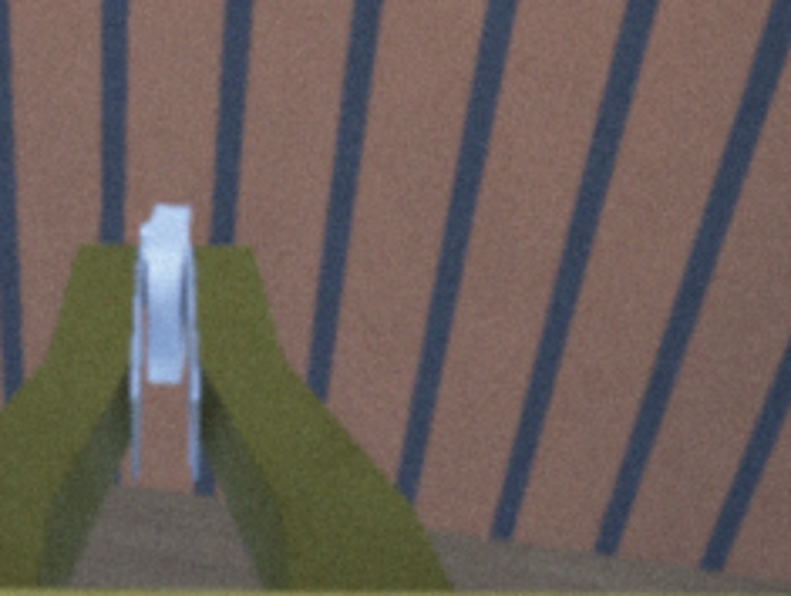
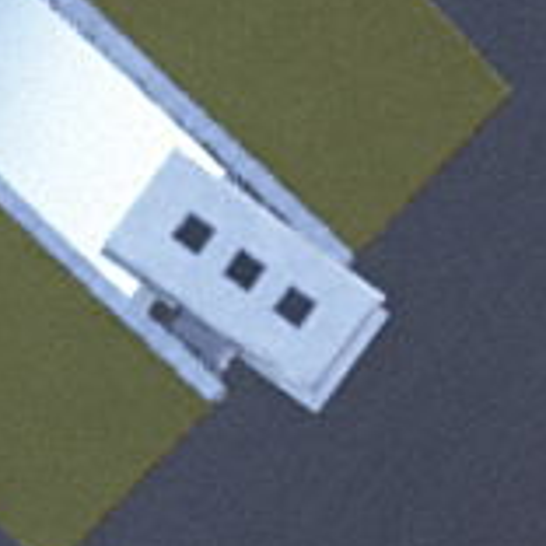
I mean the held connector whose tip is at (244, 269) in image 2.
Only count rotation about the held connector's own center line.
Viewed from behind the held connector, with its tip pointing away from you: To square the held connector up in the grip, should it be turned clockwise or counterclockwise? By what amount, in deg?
7 degrees counterclockwise
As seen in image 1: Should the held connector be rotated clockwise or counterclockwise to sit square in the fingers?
counterclockwise
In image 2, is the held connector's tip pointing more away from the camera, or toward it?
toward
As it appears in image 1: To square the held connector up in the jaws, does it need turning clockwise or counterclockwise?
counterclockwise
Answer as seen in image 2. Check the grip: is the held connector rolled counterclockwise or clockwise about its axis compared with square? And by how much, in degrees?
7 degrees counterclockwise
